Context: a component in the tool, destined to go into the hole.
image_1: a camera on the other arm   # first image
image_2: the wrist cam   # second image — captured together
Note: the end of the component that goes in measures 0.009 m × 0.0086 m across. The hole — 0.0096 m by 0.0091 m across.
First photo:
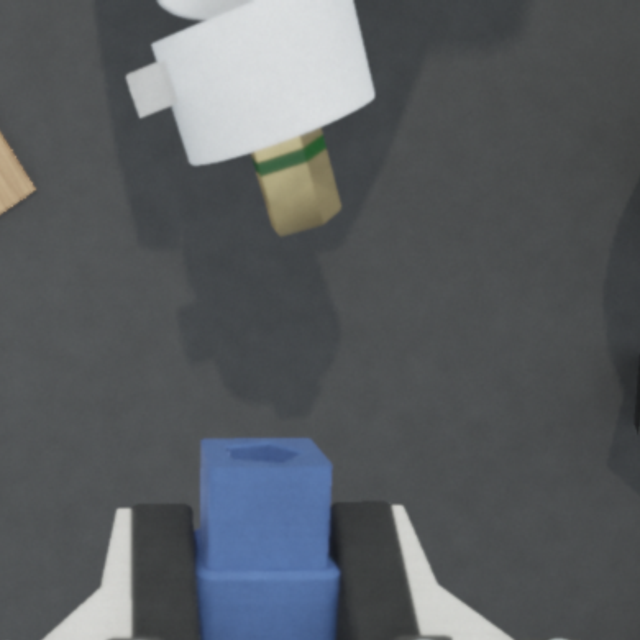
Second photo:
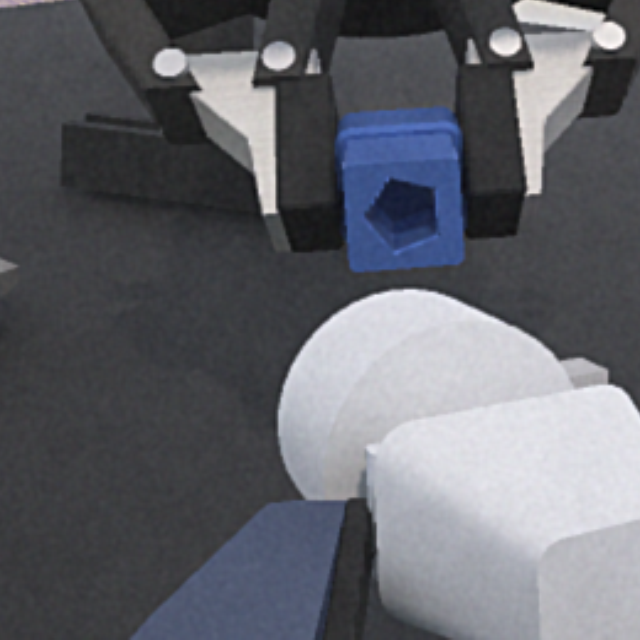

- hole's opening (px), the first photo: (262, 451)
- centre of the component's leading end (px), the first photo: (305, 222)
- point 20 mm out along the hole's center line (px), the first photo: (267, 292)
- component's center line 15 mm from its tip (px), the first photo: (272, 104)
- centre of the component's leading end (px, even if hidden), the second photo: (359, 375)
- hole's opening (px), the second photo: (404, 215)
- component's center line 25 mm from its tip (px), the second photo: (453, 451)
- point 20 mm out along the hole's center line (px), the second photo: (408, 273)
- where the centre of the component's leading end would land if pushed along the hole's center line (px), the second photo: (362, 275)
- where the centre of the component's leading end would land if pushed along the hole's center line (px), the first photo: (297, 437)
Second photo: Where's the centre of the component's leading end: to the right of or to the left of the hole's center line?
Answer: left
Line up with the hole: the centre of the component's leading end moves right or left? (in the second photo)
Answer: right
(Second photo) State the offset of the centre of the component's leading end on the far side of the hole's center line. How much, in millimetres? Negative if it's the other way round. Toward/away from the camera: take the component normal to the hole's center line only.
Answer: 7.8
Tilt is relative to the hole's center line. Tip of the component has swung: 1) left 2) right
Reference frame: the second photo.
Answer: 1
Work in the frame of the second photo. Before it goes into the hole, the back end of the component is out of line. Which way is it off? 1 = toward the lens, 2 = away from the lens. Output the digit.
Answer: 1
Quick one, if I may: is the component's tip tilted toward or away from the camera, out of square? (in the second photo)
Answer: Away
